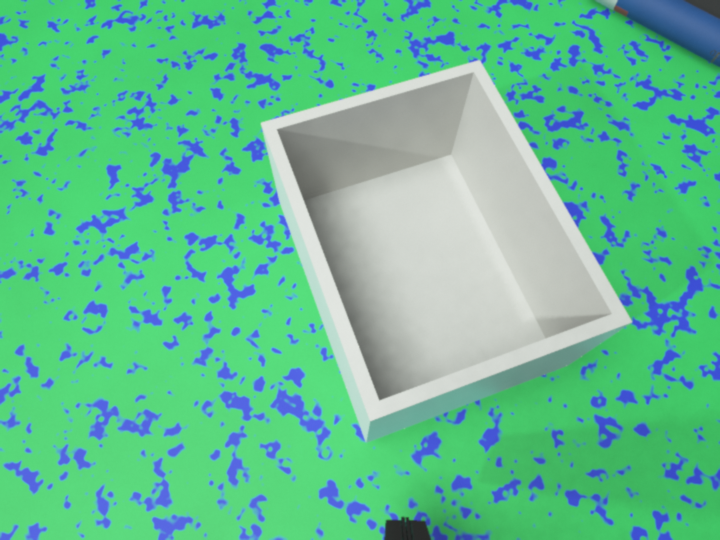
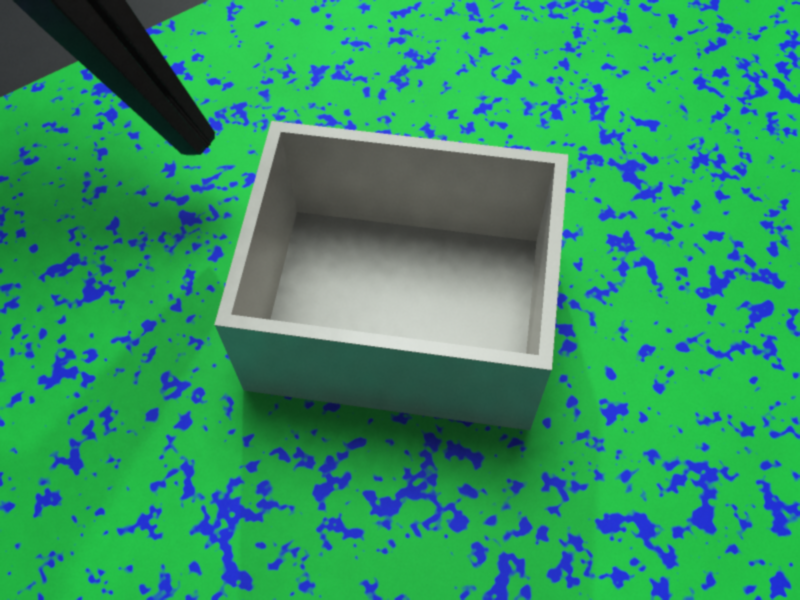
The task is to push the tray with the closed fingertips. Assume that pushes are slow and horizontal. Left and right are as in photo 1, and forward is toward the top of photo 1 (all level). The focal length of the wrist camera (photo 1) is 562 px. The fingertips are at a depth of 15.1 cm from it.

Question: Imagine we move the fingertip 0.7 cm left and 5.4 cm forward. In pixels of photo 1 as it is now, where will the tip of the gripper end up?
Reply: [376, 340]

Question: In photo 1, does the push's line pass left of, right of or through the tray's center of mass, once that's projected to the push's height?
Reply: Left of it

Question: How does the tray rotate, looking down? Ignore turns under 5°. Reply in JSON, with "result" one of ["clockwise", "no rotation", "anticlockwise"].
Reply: {"result": "clockwise"}
